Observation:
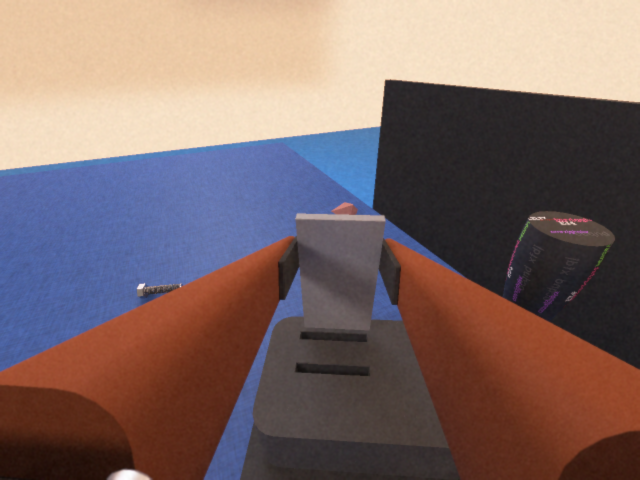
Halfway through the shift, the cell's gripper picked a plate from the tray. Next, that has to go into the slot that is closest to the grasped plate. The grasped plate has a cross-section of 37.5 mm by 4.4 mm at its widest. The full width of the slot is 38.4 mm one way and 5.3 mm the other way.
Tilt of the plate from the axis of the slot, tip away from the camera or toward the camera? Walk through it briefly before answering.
If it were straight, the plate would be seen about 40° from end-on
It's seen about 36° from end-on
Its rear end leans 40 - 36 = 4° toward the camera, so its tip points away from the camera
So: Away
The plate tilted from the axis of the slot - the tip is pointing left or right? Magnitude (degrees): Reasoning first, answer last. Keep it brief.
Tip at (336, 325)
50 mm back along its center line: (338, 261)
If it were straight, that would be at (338, 256)
The difference has a component of 0.0 px right
At about 2.08 px/mm, that's 0.0 / 2.08 = 0.0 mm
Its rear end leans asin(0.0 / 50) = 0° that way
So: 0 deg
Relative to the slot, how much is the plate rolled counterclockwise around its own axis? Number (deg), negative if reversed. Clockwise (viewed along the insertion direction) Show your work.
Across its tip, its midline runs from (305, 324) to (369, 327)
Matched to the slot, that would run from (304, 324) to (369, 327)
So it's rolled about 1° clockwise
So: -1
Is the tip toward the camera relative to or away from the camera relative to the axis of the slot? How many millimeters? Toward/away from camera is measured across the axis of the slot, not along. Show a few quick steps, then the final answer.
Tip at (336, 325), slot at (333, 336)
Gap along the axis ≈ 4.7 mm
Pushed straight in, it lands at (336, 331)
Its miss has a component of 5.4 px away from the camera
Scale that way ≈ 1.4 px/mm
Offset = 5.4 / 1.4 = 3.9 mm
So: Away, 3.9 mm
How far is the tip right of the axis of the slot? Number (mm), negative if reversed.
1.8
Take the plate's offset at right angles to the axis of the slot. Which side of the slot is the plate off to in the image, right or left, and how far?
Right, 1.8 mm
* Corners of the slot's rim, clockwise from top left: (301, 331), (366, 334), (367, 341), (300, 338)
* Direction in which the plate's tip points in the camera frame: [0.02, 0.79, 0.61]
